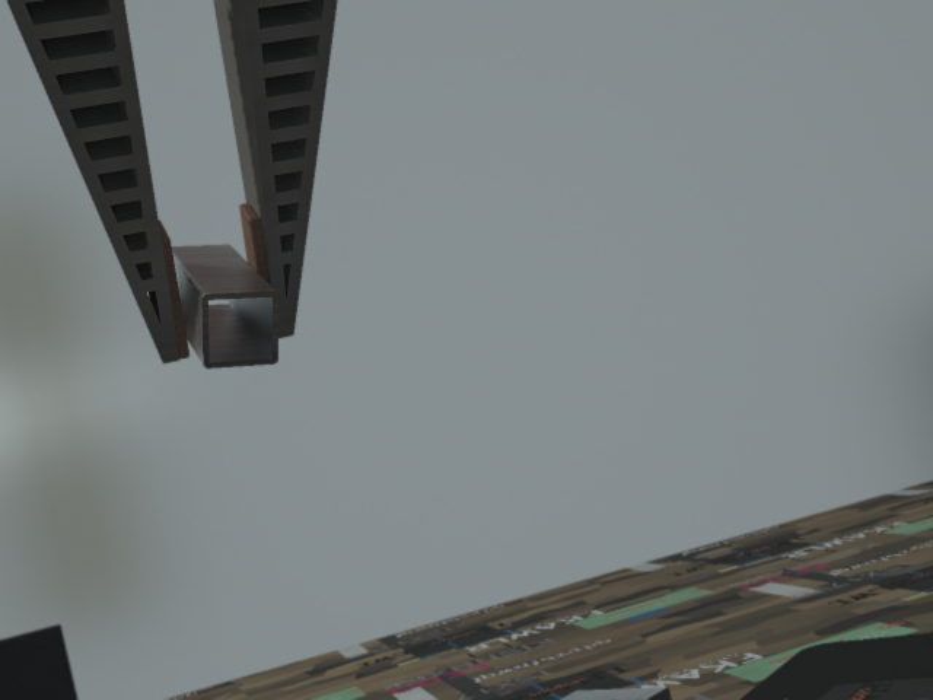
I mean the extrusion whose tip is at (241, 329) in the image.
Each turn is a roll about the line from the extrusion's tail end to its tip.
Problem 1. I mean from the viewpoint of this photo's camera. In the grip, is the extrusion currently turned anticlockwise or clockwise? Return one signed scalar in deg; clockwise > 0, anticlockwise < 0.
9
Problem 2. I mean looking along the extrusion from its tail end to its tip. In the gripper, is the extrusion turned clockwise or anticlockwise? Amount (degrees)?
9° anticlockwise
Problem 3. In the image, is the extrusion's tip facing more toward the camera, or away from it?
Toward
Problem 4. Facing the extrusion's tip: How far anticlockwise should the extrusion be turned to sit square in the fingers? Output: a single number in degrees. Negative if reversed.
9
